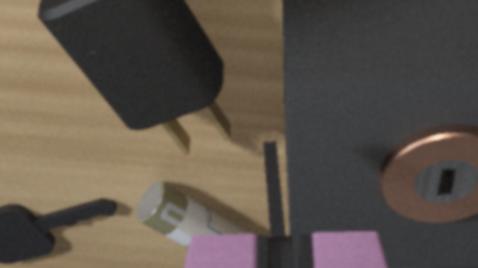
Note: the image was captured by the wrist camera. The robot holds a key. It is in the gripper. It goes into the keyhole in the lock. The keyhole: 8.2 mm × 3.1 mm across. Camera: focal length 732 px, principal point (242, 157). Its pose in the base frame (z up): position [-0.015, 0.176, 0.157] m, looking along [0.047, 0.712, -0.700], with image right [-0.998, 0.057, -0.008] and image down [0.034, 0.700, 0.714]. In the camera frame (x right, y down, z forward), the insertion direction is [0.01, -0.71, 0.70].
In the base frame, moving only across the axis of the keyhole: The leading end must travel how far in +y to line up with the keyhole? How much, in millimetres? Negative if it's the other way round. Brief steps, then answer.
Move right ≈ 33.6 mm, along [-0.99, -0.16, 0.00]
Move away from the camera ≈ 25.9 mm, along [-0.16, 0.99, 0.00]
y: 33.6 × -0.16 + 25.9 × 0.99 = 20.3 mm
Final answer: 20.3
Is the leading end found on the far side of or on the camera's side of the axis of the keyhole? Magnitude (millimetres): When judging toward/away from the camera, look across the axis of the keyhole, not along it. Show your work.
Leading end at (269, 145), keyhole at (446, 181)
Gap along the axis ≈ 7.6 mm
Pushed straight in, it lands at (268, 118)
Its miss has a component of 88.3 px towards the camera
Scale that way ≈ 3.41 px/mm
Offset = 88.3 / 3.41 = 25.9 mm
Final answer: 25.9 mm to the camera's side
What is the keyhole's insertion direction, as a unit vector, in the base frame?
[0.00, 0.00, -1.00]
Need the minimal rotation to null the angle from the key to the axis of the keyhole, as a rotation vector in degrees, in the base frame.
[0, 3, 0]
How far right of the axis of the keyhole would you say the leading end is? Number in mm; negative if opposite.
-33.6
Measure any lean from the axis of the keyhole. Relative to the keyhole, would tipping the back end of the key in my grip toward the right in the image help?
No
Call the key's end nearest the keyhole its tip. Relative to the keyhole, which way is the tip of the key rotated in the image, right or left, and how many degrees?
Left, 3 degrees
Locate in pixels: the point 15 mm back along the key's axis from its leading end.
(274, 205)
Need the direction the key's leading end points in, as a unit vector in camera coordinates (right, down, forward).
[-0.04, -0.71, 0.70]
